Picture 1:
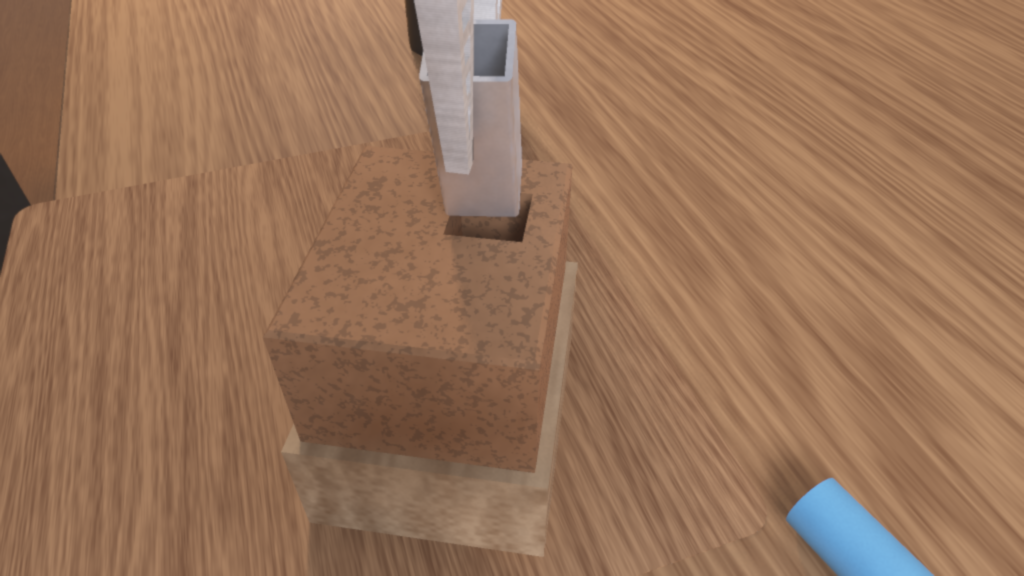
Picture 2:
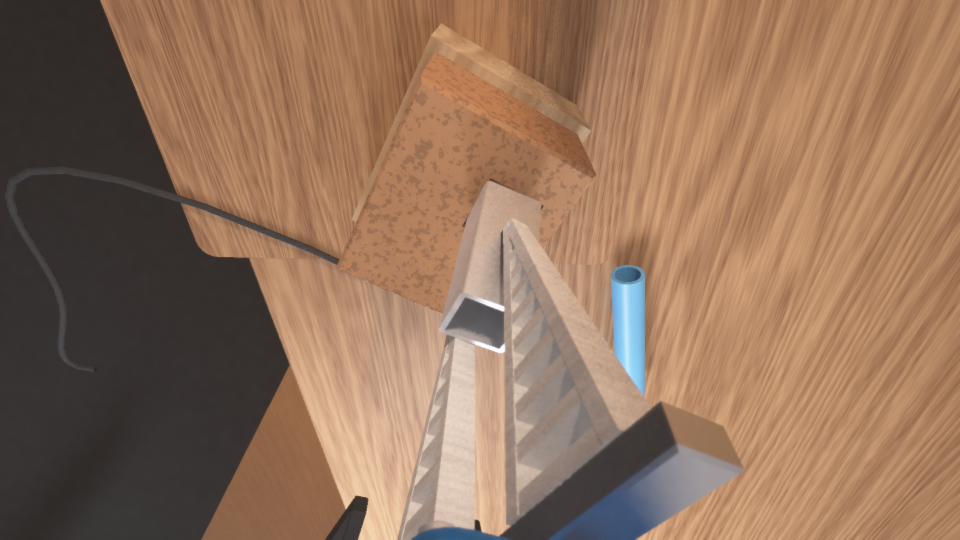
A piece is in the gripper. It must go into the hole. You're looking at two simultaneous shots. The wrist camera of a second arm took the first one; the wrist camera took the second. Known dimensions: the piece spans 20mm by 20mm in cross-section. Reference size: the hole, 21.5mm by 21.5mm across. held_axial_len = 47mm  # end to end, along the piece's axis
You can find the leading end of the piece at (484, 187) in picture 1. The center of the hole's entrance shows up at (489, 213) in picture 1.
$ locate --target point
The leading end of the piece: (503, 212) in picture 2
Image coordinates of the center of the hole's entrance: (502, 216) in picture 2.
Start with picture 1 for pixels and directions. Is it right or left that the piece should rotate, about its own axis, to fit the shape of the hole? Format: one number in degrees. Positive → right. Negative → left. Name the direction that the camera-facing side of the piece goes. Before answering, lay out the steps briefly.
Across its tip, its midline runs from (448, 186) to (520, 187)
Matched to the hole, that would run from (448, 183) to (520, 190)
So it's rolled about 5° right
So: -5
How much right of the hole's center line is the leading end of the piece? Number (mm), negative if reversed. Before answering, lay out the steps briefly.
Tip at (484, 187), hole at (489, 213)
Gap along the axis ≈ 5.8 mm
Pushed straight in, it lands at (484, 203)
Its miss has a component of 4.4 px left
Scale that way ≈ 3.59 px/mm
Offset = 4.4 / 3.59 = 1.2 mm
So: -1.2
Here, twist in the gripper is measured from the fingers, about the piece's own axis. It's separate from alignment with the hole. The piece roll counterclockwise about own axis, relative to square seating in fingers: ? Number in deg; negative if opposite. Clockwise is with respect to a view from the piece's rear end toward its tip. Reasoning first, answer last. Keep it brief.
Across its tip, its midline runs from (448, 186) to (520, 187)
Square in the fingers, that would run from (448, 183) to (520, 190)
So it's rolled about 5° counterclockwise
So: 5
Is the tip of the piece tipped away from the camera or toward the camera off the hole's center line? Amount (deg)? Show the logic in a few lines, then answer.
If it were straight, the piece would be seen about 54° from end-on
It's seen about 40° from end-on
Its rear end leans 54 - 40 = 14° toward the camera, so its tip points away from the camera
So: Away, 14 degrees
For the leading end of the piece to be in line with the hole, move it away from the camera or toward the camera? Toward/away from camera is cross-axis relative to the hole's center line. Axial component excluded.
Toward
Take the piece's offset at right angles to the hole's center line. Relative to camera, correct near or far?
Near
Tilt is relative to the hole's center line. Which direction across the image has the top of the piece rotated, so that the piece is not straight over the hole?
Left
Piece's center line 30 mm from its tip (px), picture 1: (475, 107)
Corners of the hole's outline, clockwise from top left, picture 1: (459, 187), (533, 193), (522, 242), (443, 234)
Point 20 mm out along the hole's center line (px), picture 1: (487, 152)
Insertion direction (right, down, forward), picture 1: [0.00, 0.71, 0.70]
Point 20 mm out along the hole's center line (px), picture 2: (502, 245)
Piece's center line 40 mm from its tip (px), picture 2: (487, 303)
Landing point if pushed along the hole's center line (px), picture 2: (502, 204)
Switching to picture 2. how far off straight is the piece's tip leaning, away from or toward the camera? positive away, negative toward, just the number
-12°
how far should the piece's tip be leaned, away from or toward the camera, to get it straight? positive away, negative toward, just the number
+12°
